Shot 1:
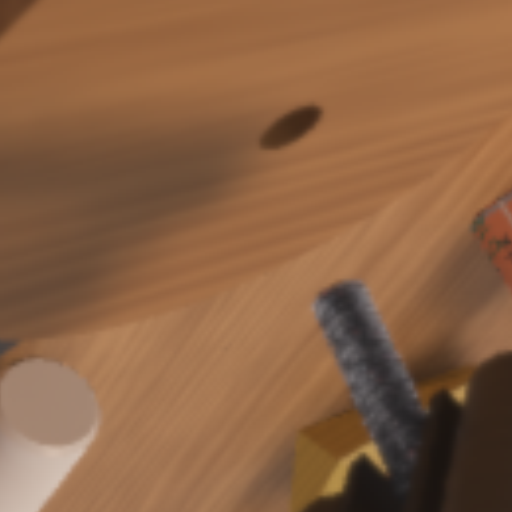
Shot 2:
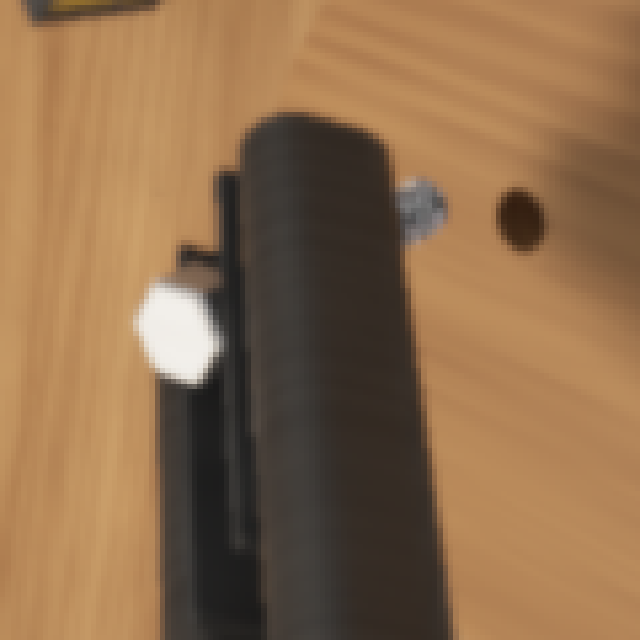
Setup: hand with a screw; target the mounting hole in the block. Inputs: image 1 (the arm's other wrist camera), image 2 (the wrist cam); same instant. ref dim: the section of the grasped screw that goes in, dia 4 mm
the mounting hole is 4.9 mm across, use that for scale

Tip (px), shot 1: (338, 295)
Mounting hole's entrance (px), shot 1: (291, 127)
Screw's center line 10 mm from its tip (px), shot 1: (395, 417)
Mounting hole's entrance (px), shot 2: (520, 220)
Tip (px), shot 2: (426, 204)
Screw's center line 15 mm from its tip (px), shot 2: (296, 272)
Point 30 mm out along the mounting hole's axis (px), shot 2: (204, 291)
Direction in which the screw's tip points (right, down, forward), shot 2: [0.66, -0.27, 0.70]
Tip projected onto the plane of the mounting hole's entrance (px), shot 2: (540, 180)
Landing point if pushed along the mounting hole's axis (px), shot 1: (255, 162)

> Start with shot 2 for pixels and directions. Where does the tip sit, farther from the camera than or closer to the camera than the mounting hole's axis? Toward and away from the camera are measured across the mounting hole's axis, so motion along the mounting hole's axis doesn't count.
Closer

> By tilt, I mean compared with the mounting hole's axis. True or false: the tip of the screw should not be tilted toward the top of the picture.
True

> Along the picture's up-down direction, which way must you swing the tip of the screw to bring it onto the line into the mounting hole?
Downward

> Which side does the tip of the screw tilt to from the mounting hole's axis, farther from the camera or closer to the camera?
Farther

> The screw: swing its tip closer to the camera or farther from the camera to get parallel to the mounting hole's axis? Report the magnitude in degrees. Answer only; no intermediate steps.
8 deg closer

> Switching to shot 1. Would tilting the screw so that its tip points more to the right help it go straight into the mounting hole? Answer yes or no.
no

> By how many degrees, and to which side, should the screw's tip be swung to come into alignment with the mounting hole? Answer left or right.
6 degrees, left
